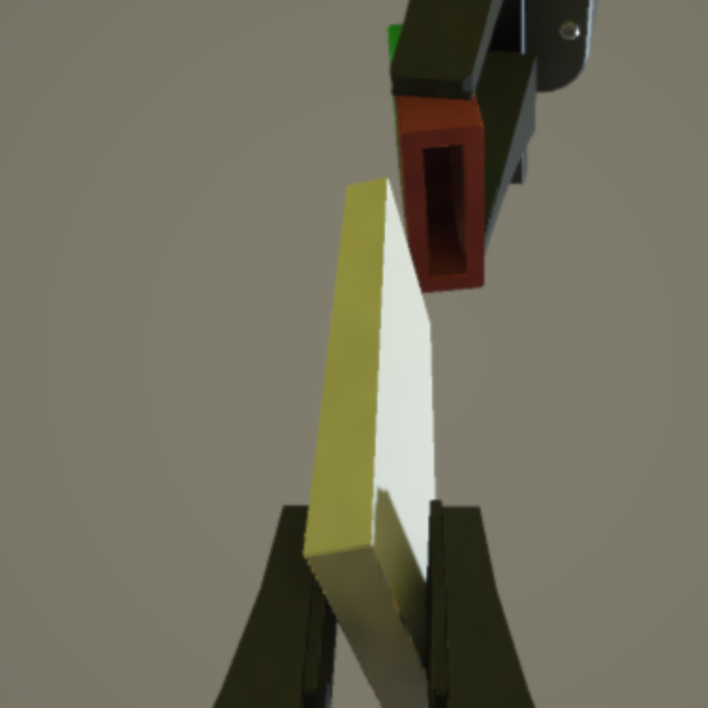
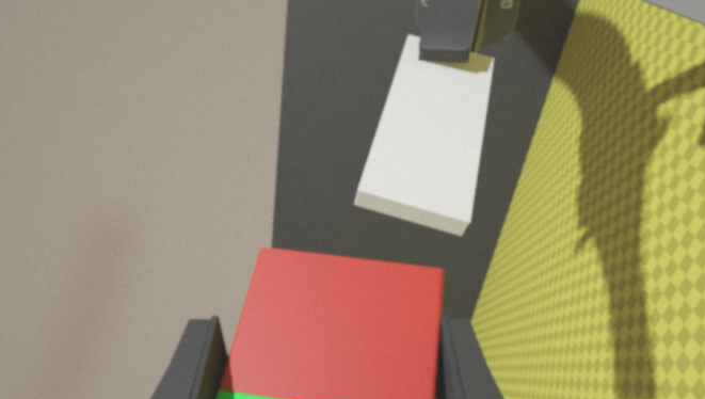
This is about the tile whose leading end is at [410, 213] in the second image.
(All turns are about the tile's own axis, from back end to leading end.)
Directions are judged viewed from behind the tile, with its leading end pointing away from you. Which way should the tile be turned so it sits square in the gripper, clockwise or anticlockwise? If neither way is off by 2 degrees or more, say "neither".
clockwise
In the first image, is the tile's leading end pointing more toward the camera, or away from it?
away
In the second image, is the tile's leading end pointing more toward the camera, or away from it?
toward
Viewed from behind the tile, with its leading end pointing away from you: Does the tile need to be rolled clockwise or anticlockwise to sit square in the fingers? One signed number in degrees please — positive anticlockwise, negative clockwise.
-14
